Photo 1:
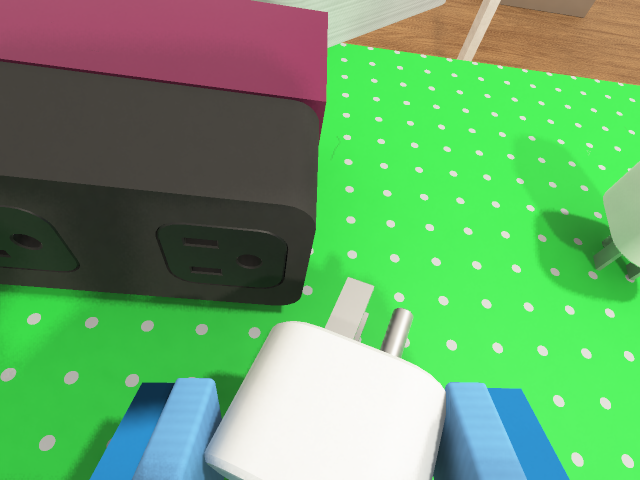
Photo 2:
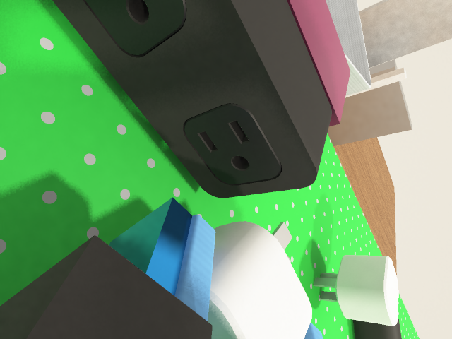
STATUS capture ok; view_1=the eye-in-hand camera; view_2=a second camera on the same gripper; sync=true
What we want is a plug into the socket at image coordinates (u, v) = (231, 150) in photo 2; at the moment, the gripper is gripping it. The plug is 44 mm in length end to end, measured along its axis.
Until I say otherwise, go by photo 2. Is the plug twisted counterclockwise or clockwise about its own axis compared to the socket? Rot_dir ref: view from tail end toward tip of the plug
Counterclockwise

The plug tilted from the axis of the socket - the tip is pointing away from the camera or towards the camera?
Away

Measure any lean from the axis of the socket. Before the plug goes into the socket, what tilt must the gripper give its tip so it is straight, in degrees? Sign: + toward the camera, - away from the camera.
+17°

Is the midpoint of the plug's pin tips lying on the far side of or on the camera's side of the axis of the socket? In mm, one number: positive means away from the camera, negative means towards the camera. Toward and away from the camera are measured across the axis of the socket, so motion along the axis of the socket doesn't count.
26

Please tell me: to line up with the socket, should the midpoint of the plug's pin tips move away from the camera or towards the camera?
Towards

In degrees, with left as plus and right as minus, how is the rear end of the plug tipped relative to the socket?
+15°

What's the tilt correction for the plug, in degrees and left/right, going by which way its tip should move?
15° left
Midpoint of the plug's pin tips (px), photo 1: [379, 303]
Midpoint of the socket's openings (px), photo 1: [225, 259]
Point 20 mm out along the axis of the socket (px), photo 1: [210, 339]
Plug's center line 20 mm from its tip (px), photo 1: [350, 382]
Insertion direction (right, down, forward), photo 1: [0.02, -0.82, 0.57]
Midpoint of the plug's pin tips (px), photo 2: [278, 245]
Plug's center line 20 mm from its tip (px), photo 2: [252, 281]
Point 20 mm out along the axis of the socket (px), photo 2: [204, 195]
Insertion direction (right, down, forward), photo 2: [0.38, -0.67, 0.64]
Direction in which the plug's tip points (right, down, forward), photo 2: [0.54, -0.34, 0.77]
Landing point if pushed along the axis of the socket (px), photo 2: [284, 224]
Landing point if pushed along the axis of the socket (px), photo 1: [377, 270]
